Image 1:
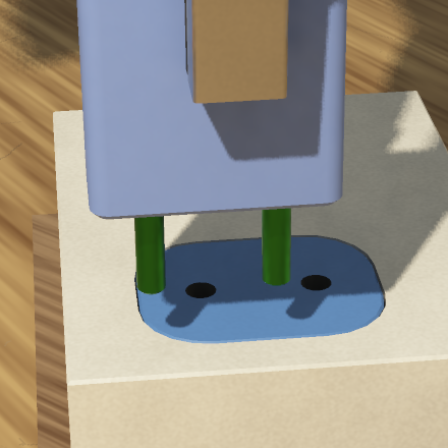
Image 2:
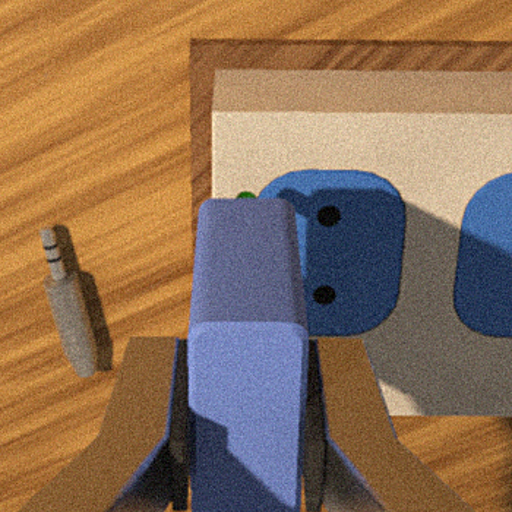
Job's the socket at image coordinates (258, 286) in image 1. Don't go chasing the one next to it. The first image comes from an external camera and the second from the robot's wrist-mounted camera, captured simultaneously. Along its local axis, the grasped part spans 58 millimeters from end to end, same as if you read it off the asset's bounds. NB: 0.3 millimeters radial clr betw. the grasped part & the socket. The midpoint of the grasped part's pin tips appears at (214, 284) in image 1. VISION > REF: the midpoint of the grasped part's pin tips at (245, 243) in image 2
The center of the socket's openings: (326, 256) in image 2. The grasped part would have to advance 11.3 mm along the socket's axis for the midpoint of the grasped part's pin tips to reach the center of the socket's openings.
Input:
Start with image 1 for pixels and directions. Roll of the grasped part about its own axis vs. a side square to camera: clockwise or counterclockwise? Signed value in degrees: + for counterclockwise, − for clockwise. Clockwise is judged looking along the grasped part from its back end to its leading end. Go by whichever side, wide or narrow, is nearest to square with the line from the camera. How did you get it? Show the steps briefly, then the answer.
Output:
Across its leading end, its midline runs from (137, 289) to (289, 279)
Square to the camera, that would run from (137, 285) to (290, 283)
So it's rolled about 6° counterclockwise
Final answer: 6
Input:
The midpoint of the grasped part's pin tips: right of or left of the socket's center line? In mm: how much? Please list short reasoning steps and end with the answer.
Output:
Leading end at (214, 284), socket at (258, 286)
Gap along the axis ≈ 11.3 mm
Pushed straight in, it lands at (215, 347)
Its miss has a component of 44.0 px left
Scale that way ≈ 6.29 px/mm
Offset = 44.0 / 6.29 = 7.0 mm
Final answer: 7.0 mm left
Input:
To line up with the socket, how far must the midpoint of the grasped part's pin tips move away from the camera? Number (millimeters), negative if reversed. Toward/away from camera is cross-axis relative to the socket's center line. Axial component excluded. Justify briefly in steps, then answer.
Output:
Image 1: leading end at (214, 284), socket at (258, 286)
Image 2: leading end at (245, 243), socket at (326, 256)
Let g be the gap along the axis, d the offset away from image 1's camera, and s the offset to the right in image 1
s ≈ -7.0 mm
In image 1 it looks 0.3 mm out along the axis: 0.86 g + 0.52 d + 0.01 s = 0.3
In image 2 it looks -15.3 mm across the axis (right is positive): 0.96 d - 0.29 s = -15.3
Solving: g = 11.3 mm, d = -18.1 mm
Final answer: 18.1
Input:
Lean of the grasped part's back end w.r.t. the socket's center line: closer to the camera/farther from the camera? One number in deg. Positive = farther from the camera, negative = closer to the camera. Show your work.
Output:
If it were straight, the grasped part would be seen about 59° from end-on
It's seen about 59° from end-on
Its back end leans 59 - 59 = 0°
Final answer: 0
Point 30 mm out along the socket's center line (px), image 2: (339, 336)
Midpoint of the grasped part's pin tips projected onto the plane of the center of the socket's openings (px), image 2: (245, 217)
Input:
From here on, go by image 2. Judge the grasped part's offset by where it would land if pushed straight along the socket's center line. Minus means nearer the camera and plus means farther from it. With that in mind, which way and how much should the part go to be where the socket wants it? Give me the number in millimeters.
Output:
+10.7 mm
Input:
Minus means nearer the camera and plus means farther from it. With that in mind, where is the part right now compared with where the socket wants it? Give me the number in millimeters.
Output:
-10.7 mm
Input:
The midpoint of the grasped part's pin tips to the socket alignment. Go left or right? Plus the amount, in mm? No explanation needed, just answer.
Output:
16.1 mm right
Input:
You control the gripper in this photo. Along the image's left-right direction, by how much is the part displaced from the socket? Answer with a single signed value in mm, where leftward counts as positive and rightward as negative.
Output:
+16.1 mm
